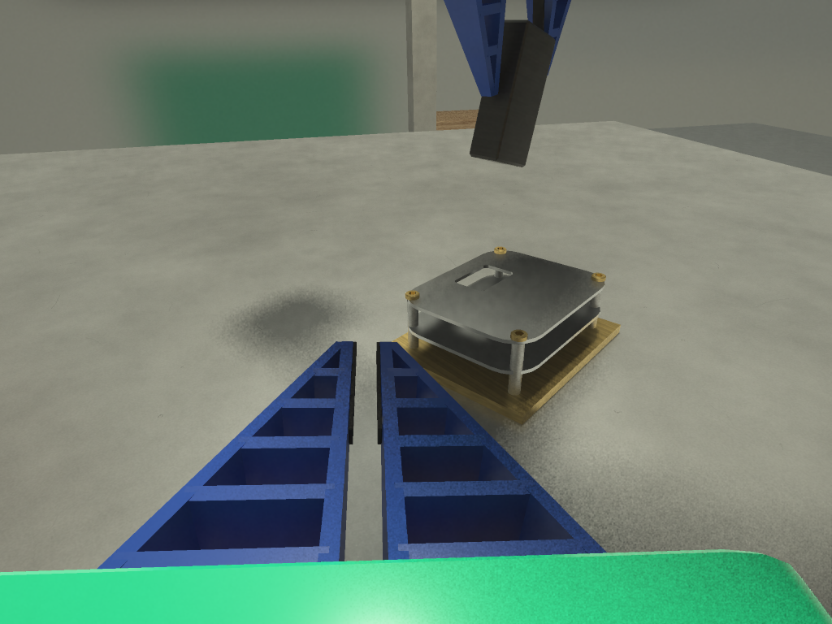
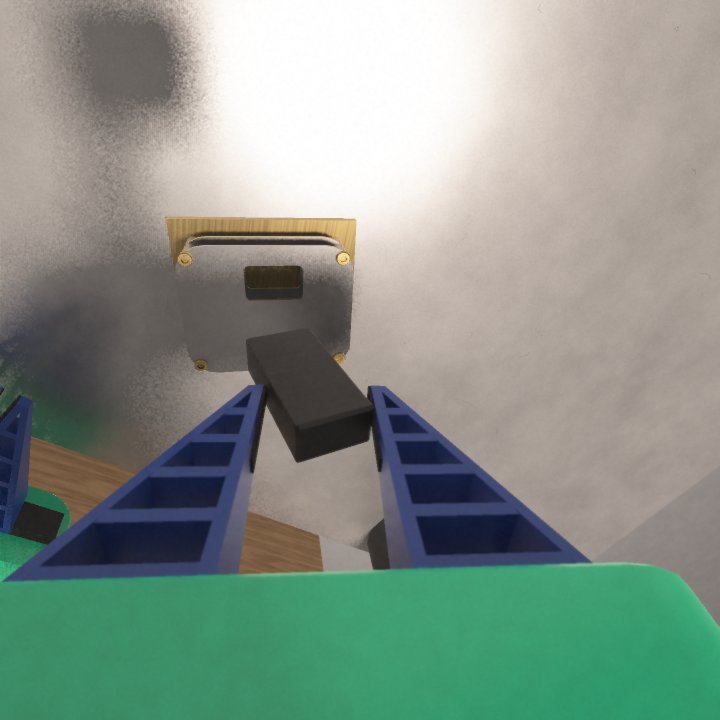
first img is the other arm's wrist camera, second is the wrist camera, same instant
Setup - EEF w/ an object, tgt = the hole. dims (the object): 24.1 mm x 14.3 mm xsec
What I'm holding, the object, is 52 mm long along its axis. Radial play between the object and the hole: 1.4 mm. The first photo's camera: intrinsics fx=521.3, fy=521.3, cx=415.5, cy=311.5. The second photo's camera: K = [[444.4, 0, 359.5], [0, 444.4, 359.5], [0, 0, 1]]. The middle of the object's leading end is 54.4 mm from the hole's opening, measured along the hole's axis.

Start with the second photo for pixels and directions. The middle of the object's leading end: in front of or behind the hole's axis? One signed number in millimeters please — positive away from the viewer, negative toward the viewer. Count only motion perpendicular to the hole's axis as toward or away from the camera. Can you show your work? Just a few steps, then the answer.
The second photo: tip at (278, 348), hole at (274, 283)
The first photo: tip at (497, 162), hole at (484, 277)
Let g be the gap along the axis, d the offset away from the second photo's camera, and s the offset to the right in the second photo
s ≈ -0.1 mm
In the second photo it looks 23.8 mm out along the axis: 0.37 g + 0.93 d = 23.8
In the first photo it looks 48.7 mm out along the axis: 0.91 g - 0.22 d + 0.35 s = 48.7
Solving: g = 54.5 mm, d = 3.9 mm
=> 3.9
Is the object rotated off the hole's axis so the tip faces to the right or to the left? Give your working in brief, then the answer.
Tip at (278, 348)
50 mm back along its center line: (334, 432)
If it were straight, that would be at (284, 438)
The difference has a component of 50.4 px to the right
At about 3.56 px/mm, that's 50.4 / 3.56 = 14.2 mm
Its rear end leans asin(14.2 / 50) = 16° that way, so its tip points to the left
=> Left
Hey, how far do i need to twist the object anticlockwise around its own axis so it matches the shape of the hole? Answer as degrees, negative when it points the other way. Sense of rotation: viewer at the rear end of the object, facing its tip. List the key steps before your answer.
Across its tip, its midline runs from (249, 354) to (306, 343)
Matched to the hole, that would run from (249, 354) to (306, 342)
So it's rolled about 0°
=> 0
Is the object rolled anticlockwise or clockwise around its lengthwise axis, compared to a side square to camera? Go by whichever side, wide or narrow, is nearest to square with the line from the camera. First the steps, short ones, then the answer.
Across its tip, its midline runs from (249, 354) to (306, 343)
Square to the camera, that would run from (253, 364) to (303, 332)
So it's rolled about 26° clockwise
=> Clockwise
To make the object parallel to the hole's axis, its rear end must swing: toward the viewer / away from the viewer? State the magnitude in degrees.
2 degrees toward
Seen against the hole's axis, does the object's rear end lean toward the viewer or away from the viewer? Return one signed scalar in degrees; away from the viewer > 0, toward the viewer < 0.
2
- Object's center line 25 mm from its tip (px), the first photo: (511, 99)
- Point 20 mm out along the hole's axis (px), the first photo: (486, 237)
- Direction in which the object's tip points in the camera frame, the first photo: [-0.19, 0.94, 0.28]
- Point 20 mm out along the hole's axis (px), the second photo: (275, 300)
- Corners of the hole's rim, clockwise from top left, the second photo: (243, 266), (302, 265), (303, 299), (246, 300)
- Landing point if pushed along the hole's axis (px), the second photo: (274, 291)
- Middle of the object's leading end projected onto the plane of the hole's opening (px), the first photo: (490, 279)
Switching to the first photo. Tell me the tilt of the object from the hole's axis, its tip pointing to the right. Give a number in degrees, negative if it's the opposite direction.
-10
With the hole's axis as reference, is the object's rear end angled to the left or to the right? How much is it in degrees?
10 degrees right
